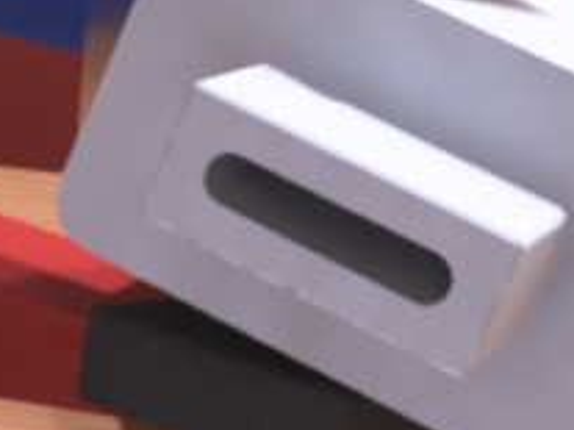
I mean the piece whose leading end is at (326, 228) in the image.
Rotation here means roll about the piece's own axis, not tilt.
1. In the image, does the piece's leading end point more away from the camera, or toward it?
toward
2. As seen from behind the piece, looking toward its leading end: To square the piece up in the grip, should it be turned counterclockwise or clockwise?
clockwise
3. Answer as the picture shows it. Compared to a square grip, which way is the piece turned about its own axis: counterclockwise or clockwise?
clockwise
